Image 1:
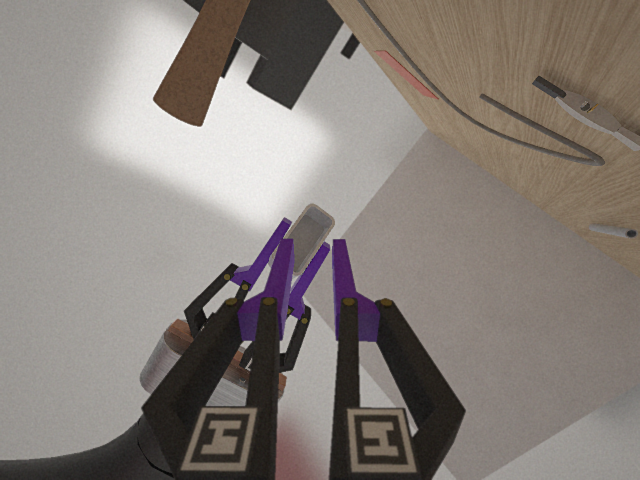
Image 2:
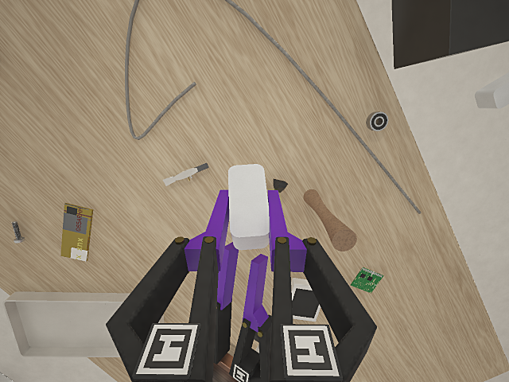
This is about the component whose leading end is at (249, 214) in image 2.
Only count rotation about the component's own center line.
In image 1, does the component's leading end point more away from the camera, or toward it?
toward
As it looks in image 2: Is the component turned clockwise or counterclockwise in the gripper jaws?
counterclockwise
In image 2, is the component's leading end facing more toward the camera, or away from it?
away
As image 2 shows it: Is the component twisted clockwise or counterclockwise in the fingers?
counterclockwise
